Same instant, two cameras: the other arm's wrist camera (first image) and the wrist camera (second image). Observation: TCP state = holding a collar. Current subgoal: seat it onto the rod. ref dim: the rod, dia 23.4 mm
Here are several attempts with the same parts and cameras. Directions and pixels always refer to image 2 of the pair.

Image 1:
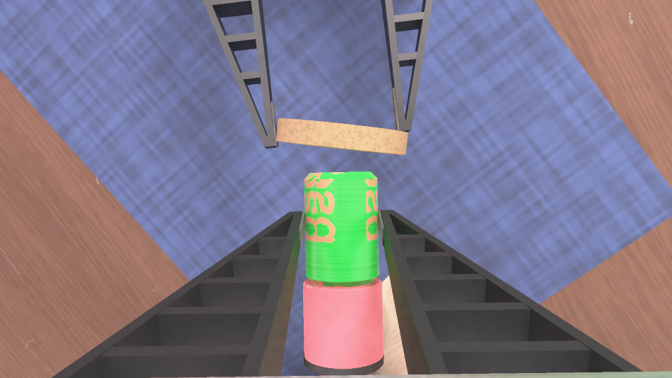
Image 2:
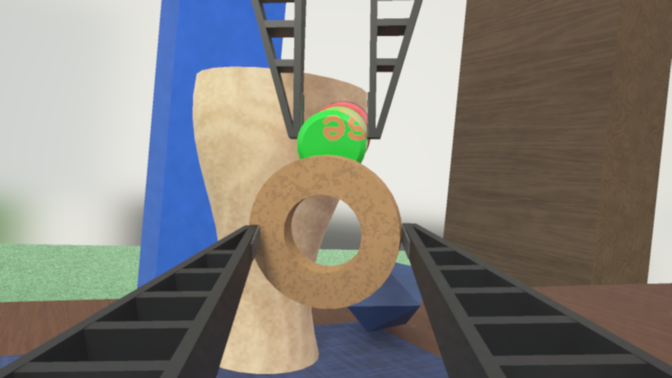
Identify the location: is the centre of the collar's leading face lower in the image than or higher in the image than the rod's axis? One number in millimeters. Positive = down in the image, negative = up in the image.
26

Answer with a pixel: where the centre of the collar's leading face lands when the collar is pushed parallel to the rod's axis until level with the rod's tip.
(330, 221)

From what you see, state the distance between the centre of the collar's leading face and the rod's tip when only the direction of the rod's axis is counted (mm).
9 mm

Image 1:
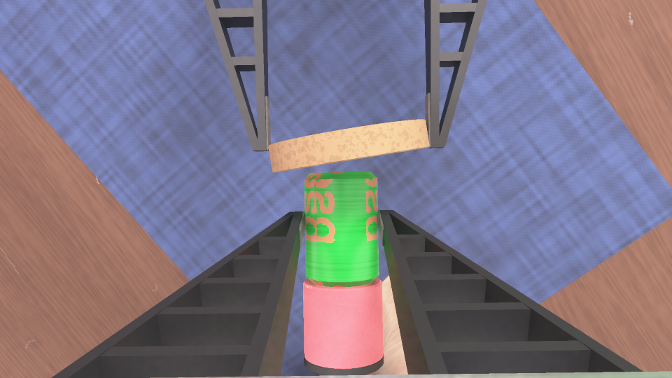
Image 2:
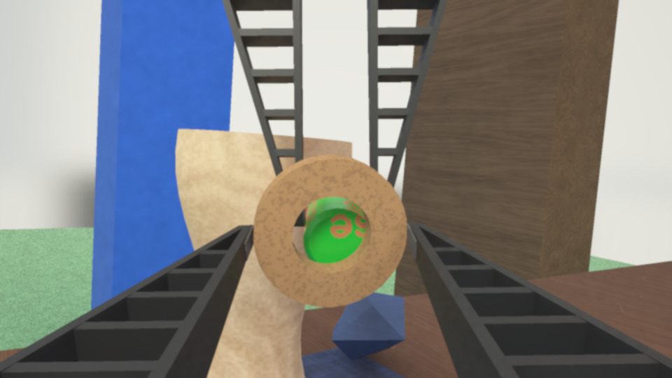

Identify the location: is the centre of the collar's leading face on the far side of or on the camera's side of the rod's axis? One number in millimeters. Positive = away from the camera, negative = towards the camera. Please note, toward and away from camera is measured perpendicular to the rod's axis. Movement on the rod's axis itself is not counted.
-7

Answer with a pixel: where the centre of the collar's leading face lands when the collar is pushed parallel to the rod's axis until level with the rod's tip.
(328, 224)

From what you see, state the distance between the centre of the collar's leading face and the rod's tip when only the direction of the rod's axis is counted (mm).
4 mm
